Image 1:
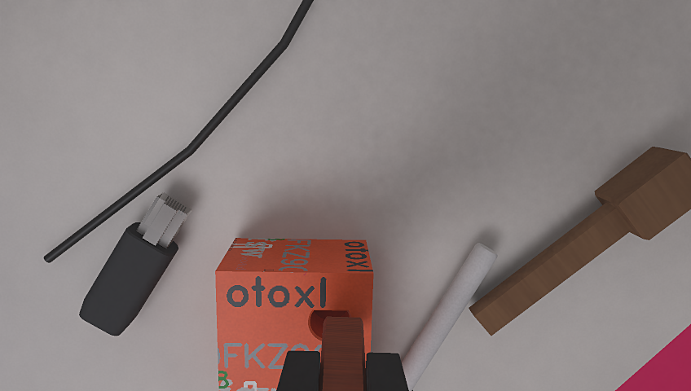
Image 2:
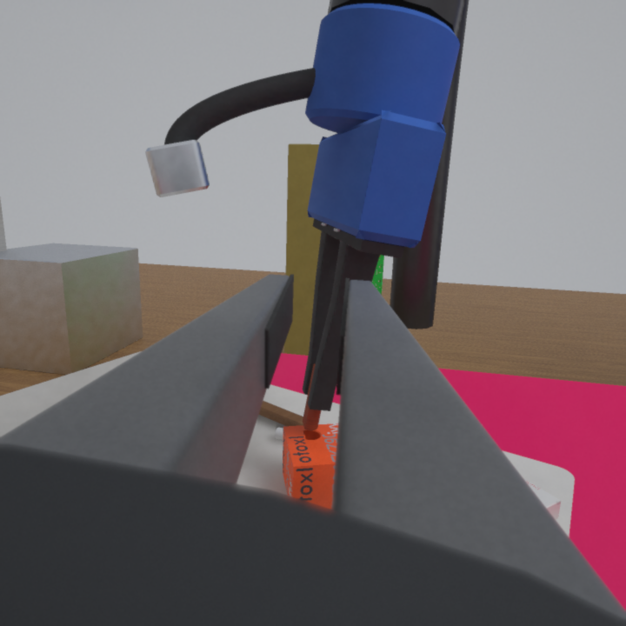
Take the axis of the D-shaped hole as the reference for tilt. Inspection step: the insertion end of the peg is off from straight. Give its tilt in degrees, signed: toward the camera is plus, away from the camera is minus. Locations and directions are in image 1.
8°

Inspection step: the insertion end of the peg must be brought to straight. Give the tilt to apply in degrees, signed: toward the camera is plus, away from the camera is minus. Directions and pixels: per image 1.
-8°

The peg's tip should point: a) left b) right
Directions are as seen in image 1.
a

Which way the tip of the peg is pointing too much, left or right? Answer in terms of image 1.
It points too much to the right.

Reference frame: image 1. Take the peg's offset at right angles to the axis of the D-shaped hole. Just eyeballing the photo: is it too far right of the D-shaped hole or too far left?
It's too far right.

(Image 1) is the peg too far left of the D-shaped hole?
no
